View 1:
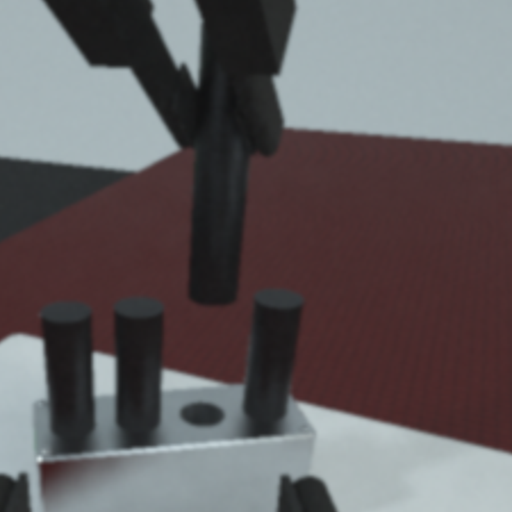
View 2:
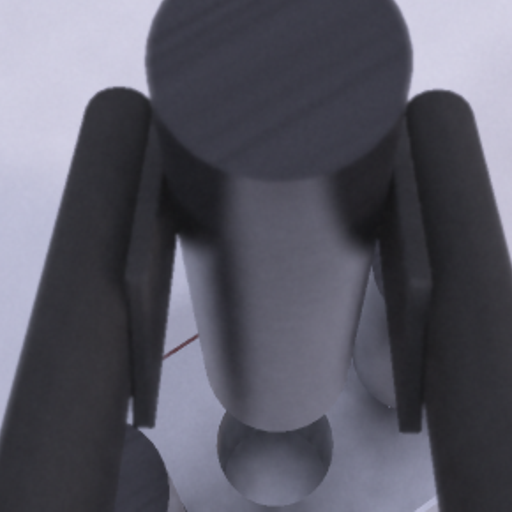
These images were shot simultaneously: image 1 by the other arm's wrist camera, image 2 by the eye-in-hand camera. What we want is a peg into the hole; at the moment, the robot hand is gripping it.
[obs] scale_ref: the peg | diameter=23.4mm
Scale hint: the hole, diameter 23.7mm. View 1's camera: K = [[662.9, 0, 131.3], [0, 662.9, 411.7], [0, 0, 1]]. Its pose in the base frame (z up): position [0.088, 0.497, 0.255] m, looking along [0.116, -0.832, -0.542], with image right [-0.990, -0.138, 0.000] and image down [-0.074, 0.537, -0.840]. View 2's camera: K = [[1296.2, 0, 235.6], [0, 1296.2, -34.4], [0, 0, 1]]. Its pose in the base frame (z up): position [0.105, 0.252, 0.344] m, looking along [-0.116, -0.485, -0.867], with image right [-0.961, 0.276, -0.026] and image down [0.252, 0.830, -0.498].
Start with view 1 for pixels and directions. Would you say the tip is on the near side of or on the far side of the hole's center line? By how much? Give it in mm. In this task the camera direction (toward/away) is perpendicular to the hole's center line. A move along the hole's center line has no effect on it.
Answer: 2 mm to the far side

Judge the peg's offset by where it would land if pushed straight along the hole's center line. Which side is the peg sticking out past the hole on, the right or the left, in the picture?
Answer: right

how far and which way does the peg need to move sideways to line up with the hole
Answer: 1 mm left
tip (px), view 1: x=212, y=296
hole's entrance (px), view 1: x=202, y=414
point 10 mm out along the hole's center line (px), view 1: x=203, y=397
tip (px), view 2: x=277, y=356
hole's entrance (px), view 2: x=274, y=443
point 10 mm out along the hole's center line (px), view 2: x=274, y=434
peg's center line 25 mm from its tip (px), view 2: x=277, y=314
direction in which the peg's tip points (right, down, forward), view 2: [0.03, 0.50, 0.87]
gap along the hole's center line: 64 mm
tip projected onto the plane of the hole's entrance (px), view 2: x=276, y=430
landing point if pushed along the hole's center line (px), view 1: x=204, y=412
